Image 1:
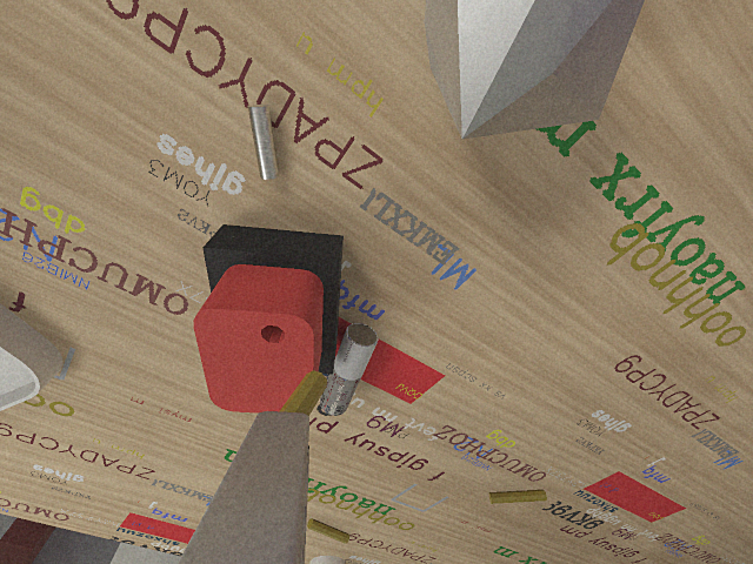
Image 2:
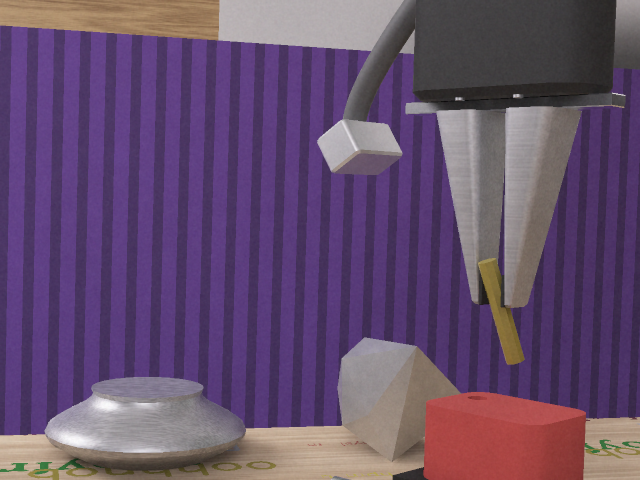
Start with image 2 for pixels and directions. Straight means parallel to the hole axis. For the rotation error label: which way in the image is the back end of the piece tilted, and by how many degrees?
Left, 17°
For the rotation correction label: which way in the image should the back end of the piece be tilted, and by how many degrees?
Right, 17°
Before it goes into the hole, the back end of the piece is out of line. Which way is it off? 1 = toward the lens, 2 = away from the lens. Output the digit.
1
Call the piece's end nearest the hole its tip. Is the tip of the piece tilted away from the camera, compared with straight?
Yes
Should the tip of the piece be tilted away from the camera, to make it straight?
No
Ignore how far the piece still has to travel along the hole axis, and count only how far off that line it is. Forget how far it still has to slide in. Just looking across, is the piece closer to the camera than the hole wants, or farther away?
farther away
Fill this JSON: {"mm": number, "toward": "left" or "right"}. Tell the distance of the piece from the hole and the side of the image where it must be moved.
{"mm": 18, "toward": "left"}
